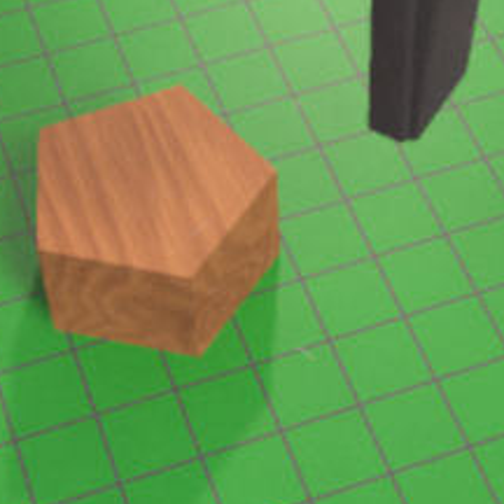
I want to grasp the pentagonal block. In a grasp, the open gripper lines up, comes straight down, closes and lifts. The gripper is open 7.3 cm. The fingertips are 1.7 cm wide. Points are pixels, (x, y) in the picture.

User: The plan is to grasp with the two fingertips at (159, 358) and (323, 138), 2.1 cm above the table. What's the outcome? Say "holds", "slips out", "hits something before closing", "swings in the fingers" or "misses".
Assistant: holds
